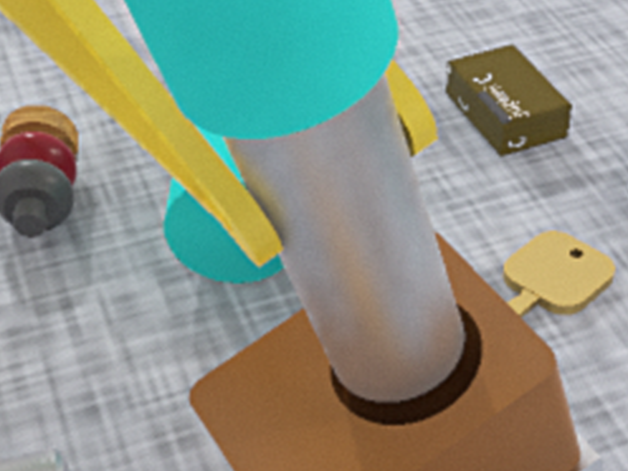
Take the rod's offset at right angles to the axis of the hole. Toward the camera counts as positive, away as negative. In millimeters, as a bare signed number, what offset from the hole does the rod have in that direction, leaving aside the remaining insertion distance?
-2.2

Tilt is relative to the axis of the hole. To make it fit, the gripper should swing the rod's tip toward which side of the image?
Right
